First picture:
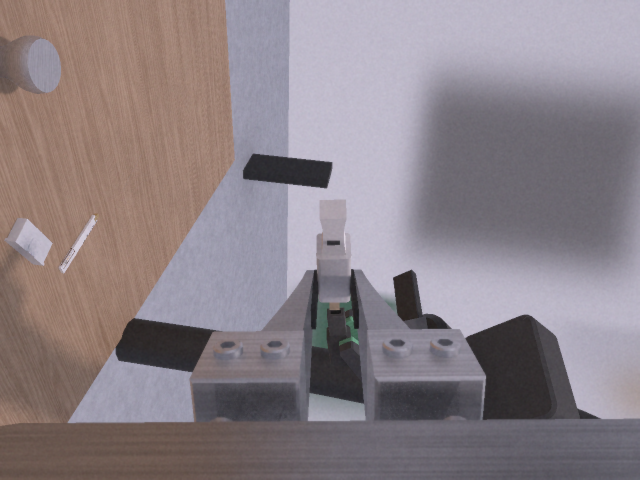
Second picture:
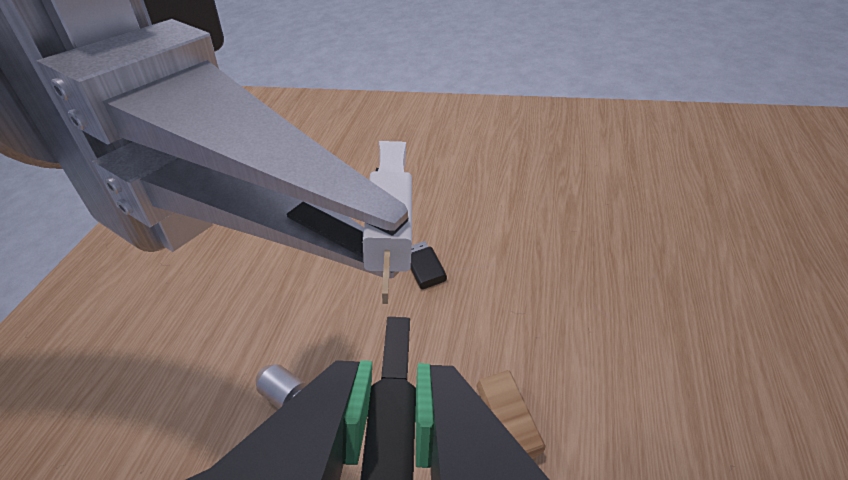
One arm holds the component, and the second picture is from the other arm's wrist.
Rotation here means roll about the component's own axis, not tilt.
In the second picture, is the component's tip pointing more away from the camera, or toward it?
Toward

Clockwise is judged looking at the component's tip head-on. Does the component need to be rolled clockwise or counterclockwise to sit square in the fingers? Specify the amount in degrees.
0°
